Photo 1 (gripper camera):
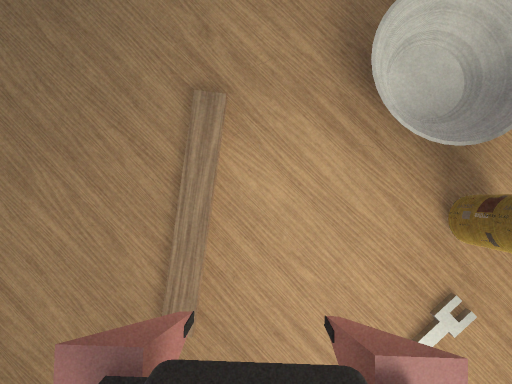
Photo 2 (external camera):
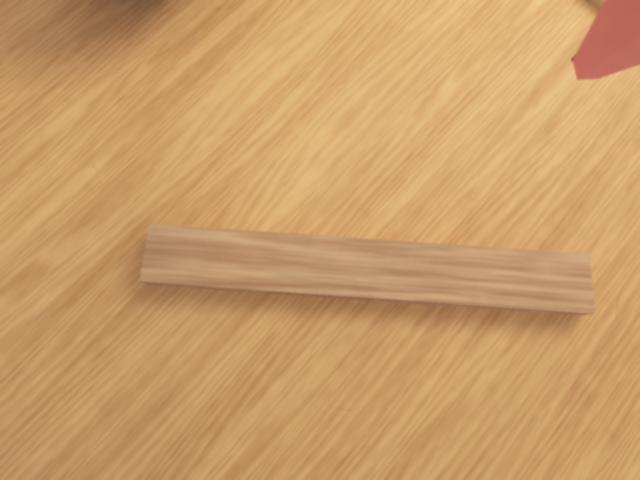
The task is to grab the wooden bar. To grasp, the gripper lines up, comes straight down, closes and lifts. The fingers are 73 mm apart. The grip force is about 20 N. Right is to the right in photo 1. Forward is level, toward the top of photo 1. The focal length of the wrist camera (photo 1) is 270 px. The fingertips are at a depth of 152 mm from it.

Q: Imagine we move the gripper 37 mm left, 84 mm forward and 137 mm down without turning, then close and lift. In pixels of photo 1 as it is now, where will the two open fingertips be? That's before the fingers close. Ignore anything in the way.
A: (192, 182) and (259, 184)

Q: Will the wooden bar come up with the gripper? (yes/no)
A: no

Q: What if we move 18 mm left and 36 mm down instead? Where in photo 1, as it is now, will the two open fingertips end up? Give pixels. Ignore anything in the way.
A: (181, 294) and (286, 297)
